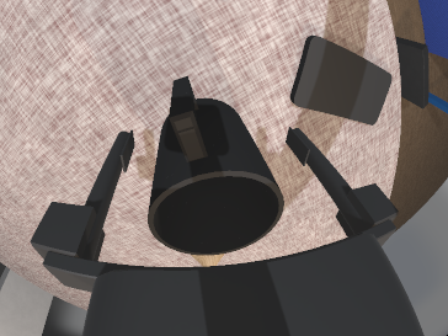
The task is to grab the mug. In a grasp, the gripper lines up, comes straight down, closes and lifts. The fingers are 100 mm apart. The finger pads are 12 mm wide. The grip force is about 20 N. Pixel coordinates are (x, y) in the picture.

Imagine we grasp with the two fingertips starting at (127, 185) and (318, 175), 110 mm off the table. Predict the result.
The fingers miss it, and close on air.
